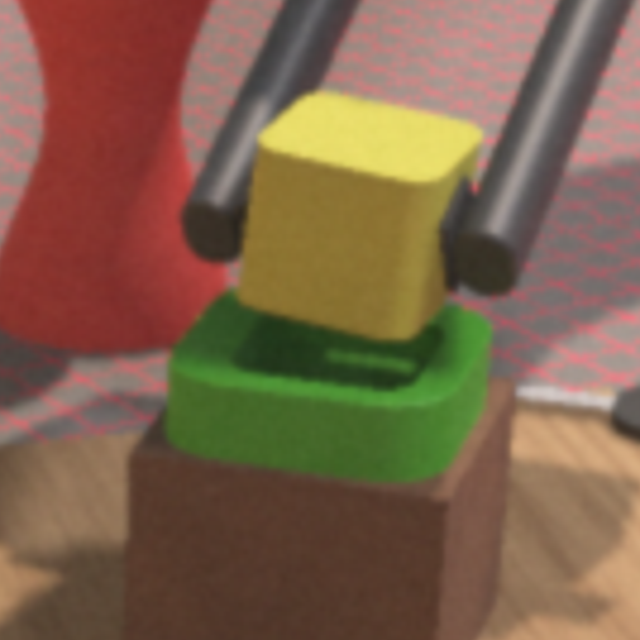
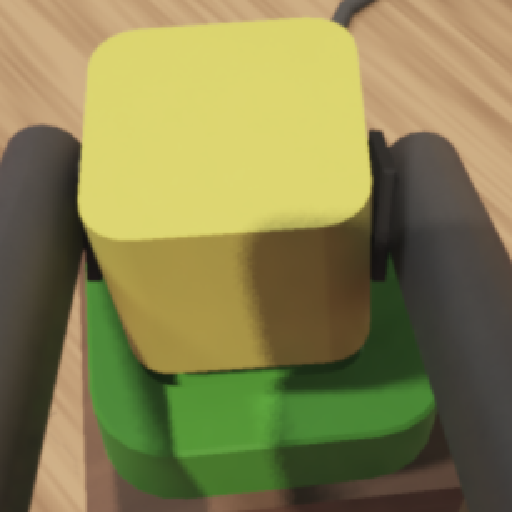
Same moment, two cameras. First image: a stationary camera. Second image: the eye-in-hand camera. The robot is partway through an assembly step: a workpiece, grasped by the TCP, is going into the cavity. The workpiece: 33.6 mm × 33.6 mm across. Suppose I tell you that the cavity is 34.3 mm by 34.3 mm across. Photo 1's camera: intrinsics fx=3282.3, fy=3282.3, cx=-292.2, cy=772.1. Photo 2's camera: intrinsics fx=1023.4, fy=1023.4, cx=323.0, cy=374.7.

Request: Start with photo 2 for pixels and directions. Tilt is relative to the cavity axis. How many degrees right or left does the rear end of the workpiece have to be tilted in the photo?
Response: 5° right.
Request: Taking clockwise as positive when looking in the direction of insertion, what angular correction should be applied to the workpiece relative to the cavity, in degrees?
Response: -5°
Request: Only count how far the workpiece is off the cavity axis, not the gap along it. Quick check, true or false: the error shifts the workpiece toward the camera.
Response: True
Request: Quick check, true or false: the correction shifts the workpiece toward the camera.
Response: False
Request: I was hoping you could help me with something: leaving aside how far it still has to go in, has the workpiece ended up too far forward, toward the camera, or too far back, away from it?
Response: forward
